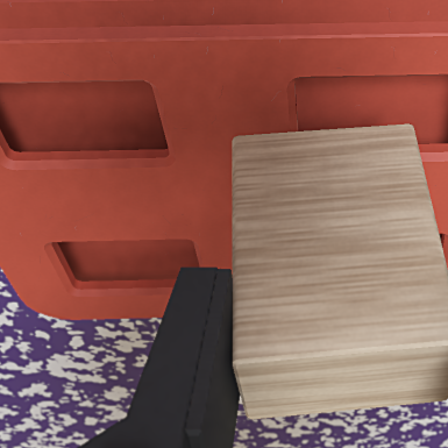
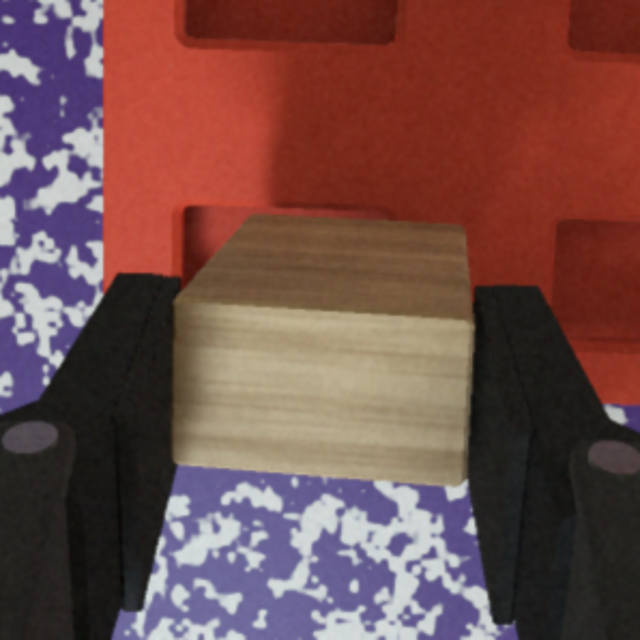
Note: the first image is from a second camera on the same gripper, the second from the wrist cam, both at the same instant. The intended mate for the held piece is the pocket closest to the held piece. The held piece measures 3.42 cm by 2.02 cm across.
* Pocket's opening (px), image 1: (381, 121)
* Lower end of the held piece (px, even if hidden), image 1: (324, 165)
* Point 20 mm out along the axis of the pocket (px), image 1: (388, 193)
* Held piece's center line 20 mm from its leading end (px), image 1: (333, 245)
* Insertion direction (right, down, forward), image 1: [-0.03, -0.76, 0.65]
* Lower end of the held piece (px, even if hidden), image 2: (353, 280)
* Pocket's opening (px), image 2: (283, 271)
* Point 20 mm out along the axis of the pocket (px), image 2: (272, 308)
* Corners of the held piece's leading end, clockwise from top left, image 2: (251, 215), (461, 227), (456, 346), (248, 332)
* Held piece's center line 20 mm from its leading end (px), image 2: (340, 319)
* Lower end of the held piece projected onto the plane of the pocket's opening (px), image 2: (354, 263)
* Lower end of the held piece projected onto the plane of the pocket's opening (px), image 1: (324, 129)
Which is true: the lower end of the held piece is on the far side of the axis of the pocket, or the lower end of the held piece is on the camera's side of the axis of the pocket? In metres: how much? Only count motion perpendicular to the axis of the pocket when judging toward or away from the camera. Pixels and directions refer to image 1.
0.0013 m to the far side
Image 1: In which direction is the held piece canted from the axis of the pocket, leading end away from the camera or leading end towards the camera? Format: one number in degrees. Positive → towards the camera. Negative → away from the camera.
1
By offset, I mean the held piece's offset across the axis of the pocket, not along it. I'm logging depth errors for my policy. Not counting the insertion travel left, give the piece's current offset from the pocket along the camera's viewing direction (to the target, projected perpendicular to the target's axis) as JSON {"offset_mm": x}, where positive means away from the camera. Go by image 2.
{"offset_mm": -3.4}
